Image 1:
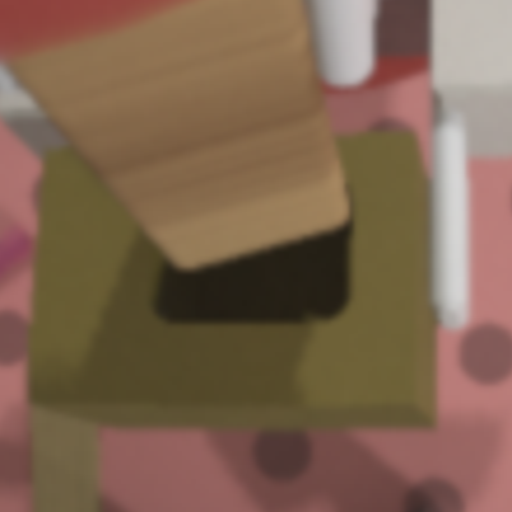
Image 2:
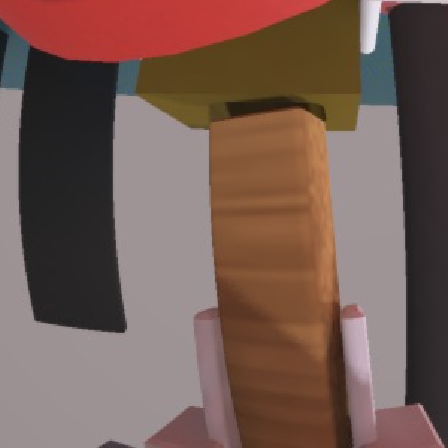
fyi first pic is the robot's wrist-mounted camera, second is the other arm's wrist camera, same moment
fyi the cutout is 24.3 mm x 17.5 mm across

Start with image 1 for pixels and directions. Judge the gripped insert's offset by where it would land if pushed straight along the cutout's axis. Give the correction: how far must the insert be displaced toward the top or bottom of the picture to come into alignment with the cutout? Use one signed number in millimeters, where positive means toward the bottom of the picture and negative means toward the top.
+6 mm
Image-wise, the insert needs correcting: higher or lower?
Lower
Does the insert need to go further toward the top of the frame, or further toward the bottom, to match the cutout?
Further toward the bottom
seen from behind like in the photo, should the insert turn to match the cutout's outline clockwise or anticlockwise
clockwise
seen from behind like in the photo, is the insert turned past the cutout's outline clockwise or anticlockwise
anticlockwise
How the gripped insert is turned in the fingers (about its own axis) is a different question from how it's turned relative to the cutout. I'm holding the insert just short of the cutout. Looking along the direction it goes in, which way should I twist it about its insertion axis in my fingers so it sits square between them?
Clockwise
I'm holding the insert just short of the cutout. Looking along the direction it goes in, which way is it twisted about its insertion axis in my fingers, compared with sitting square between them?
Counterclockwise
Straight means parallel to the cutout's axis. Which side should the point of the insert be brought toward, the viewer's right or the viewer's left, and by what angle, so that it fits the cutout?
The viewer's right, 5.1°
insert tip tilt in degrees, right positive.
-5.1
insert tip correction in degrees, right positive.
5.1
